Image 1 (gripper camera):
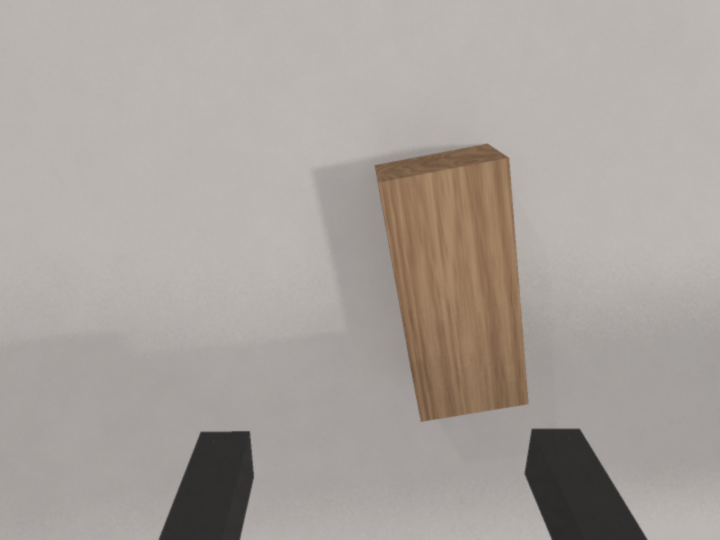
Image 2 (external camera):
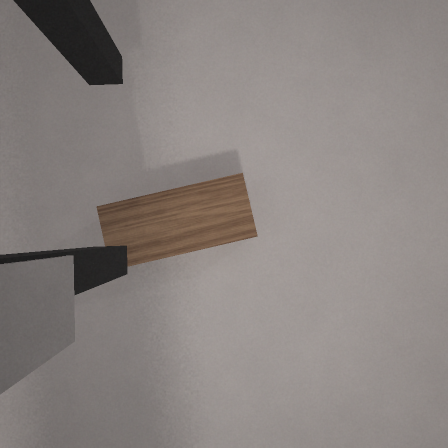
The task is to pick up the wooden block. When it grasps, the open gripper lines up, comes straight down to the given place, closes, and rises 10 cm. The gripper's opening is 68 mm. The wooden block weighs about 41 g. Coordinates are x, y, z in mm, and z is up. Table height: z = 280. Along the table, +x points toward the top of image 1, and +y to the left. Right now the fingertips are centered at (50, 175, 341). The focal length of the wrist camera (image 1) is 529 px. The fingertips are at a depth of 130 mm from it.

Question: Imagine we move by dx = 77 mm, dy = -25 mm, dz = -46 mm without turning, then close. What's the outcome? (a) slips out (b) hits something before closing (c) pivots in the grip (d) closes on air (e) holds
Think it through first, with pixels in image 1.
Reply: Open fingertips: (349, 107) and (599, 108)
Their height above the table: 16 mm
Way in: clear.
Between the pads: nothing. They close 5 mm to the side of it.
Answer: d

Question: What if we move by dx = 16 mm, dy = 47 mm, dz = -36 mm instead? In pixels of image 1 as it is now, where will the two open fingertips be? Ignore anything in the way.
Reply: (110, 326) and (340, 325)

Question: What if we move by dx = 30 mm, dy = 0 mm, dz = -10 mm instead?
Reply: (249, 329) and (530, 327)

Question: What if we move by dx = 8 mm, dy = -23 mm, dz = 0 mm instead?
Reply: (345, 427) and (625, 425)

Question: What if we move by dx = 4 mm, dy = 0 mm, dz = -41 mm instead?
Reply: (273, 352) and (488, 351)

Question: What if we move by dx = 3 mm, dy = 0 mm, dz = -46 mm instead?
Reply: (275, 347) and (484, 346)

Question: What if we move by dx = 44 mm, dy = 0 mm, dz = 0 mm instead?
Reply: (236, 290) and (552, 289)

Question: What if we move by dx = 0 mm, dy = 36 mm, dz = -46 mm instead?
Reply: (165, 356) and (374, 355)
